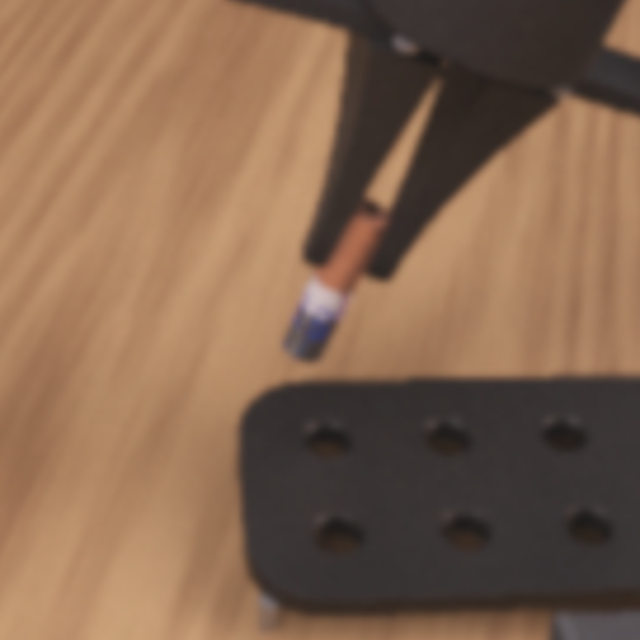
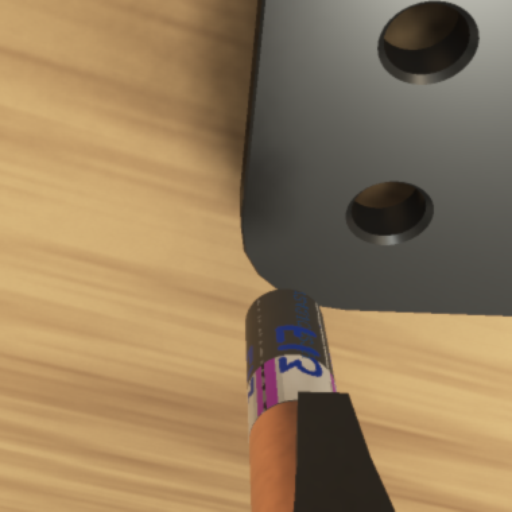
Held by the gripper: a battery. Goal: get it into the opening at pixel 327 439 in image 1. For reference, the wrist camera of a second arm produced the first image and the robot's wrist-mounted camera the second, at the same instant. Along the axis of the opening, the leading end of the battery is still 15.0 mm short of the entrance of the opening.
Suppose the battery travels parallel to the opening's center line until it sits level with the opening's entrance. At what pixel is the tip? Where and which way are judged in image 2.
(277, 238)
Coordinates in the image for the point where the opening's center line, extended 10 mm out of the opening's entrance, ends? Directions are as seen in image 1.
(330, 410)
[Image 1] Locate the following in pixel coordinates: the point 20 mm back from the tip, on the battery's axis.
(331, 288)
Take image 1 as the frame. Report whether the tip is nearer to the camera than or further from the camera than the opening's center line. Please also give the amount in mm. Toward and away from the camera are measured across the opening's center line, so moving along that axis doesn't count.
14.9 mm further
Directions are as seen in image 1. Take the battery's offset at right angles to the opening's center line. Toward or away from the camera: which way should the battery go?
Toward the camera
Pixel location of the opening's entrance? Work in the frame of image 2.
(389, 214)
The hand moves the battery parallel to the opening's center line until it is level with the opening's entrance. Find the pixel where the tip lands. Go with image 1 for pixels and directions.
(298, 394)
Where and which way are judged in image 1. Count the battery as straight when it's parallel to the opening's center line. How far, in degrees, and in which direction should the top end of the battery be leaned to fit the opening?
18° to the left
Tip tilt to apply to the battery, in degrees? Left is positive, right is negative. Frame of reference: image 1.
-18°
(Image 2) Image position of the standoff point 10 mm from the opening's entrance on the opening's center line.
(402, 267)
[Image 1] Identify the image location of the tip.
(301, 349)
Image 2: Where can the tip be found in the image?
(284, 322)
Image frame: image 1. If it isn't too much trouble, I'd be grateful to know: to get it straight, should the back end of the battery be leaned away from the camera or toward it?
Toward
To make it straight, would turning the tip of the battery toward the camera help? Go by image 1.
No
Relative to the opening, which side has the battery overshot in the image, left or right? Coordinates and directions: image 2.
Left
